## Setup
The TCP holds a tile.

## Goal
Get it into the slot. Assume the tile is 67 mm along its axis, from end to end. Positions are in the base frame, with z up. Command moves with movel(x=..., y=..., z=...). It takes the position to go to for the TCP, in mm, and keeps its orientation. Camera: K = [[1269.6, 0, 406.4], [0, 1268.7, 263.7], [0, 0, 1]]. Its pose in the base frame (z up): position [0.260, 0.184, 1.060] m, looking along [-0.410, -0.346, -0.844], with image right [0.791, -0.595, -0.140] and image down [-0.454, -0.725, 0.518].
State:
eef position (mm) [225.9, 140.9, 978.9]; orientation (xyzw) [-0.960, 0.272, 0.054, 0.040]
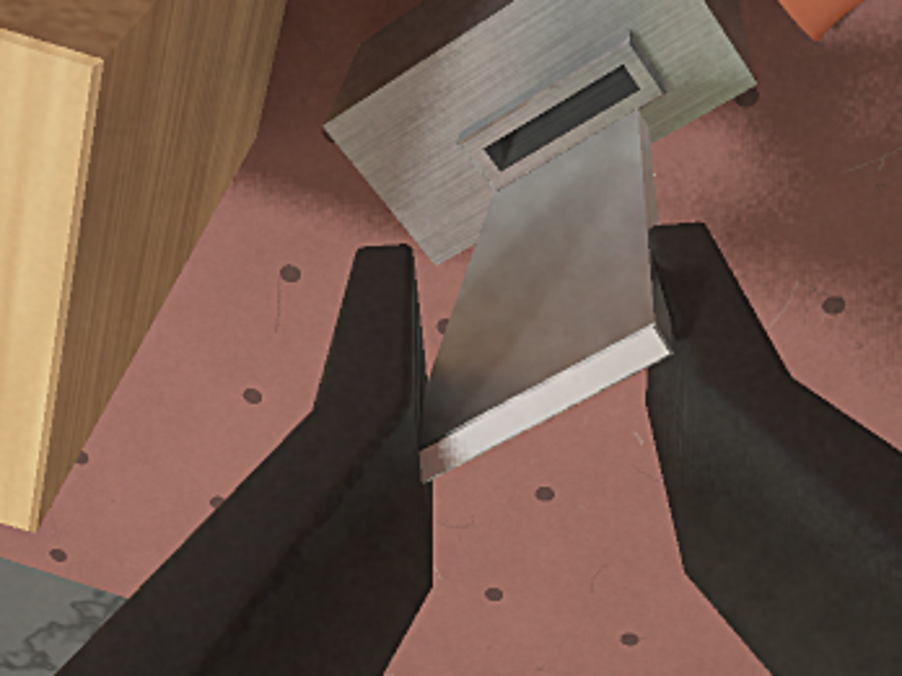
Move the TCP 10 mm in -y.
movel(x=225.9, y=130.9, z=978.9)
